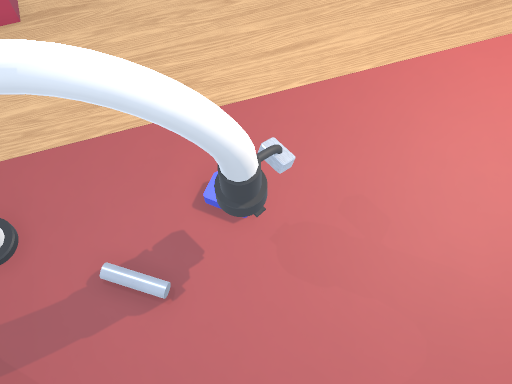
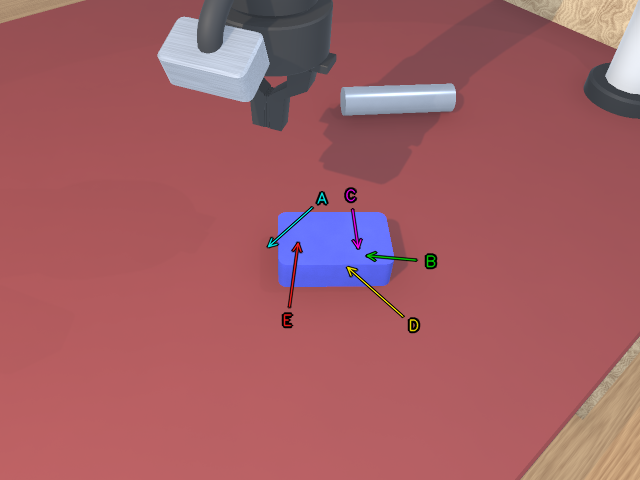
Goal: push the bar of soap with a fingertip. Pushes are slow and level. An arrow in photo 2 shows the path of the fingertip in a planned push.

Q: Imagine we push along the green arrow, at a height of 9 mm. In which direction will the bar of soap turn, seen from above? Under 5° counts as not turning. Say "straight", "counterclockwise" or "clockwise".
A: straight
